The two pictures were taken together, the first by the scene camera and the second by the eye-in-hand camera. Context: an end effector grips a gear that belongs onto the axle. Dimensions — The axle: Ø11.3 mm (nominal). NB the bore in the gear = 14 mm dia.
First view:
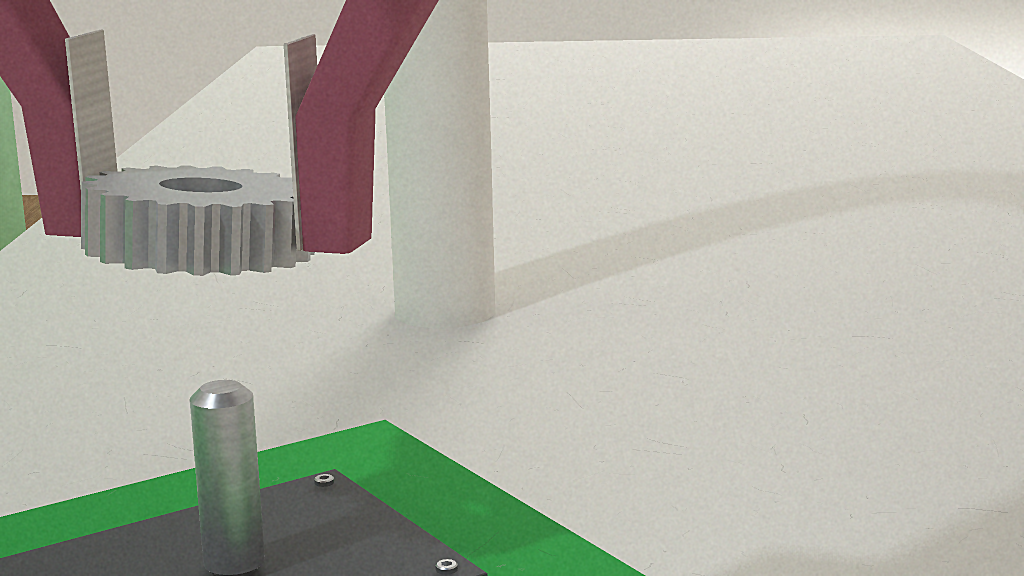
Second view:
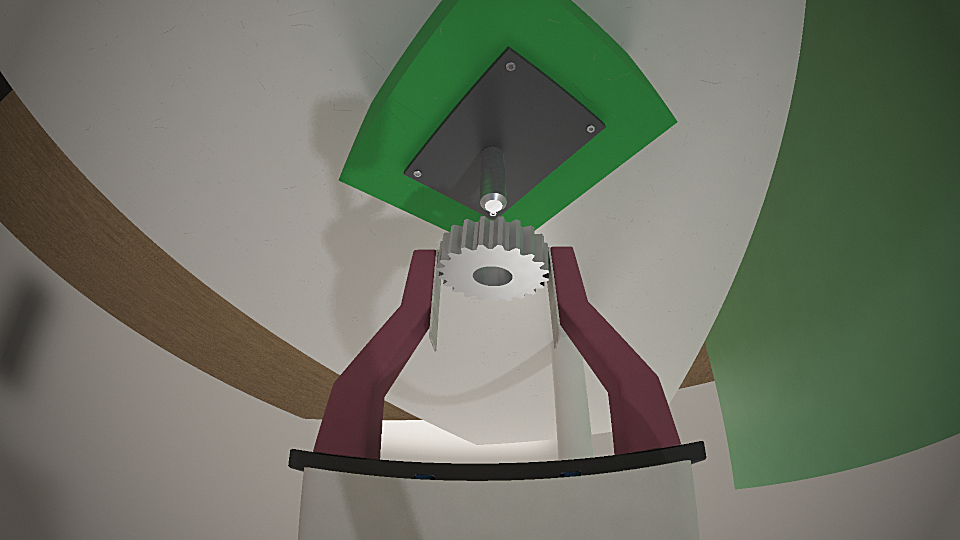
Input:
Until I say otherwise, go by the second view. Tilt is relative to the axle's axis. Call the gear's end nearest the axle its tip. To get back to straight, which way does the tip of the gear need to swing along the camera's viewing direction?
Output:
Away from the camera
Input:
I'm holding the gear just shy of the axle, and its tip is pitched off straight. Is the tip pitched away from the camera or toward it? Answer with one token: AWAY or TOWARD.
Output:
TOWARD
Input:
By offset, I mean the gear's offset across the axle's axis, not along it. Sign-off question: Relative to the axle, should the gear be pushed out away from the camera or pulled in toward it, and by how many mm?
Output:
Out away from the camera, 4.2 mm
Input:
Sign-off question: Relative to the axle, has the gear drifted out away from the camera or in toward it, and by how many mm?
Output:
In toward the camera, 4.2 mm
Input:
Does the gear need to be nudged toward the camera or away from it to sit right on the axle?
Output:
Away from it
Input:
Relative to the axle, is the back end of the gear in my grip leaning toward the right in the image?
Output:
No
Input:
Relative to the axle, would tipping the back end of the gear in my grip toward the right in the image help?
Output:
Yes
